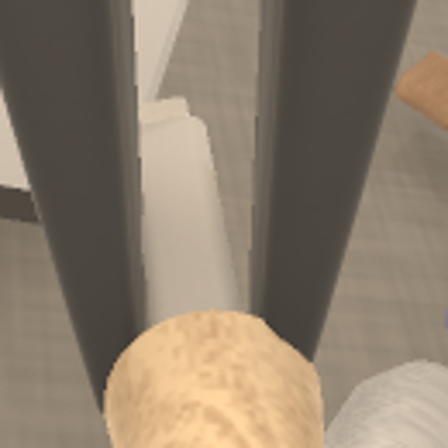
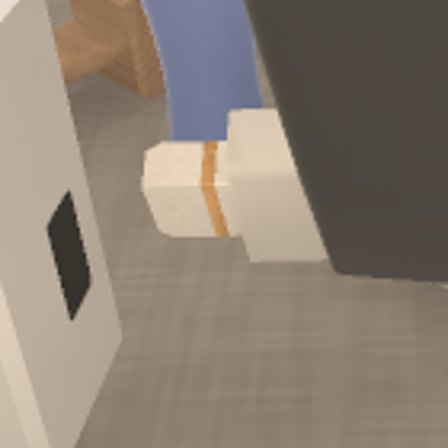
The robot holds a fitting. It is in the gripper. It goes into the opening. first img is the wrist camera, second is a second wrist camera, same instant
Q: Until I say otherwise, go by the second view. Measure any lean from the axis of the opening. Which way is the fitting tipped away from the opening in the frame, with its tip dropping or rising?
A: dropping
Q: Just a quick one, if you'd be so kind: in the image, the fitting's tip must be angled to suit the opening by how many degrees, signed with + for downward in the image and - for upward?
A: -4°
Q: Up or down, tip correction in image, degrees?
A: Up 4°
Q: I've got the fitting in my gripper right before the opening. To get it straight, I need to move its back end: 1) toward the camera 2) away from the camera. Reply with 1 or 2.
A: 1
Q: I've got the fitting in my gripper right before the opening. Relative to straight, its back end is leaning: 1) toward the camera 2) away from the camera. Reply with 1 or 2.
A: 2
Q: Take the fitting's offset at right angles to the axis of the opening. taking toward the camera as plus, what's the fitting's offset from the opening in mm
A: -7 mm
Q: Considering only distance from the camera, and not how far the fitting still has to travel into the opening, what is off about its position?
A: It is too far from the camera
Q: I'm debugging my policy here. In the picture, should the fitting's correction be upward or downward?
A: Downward
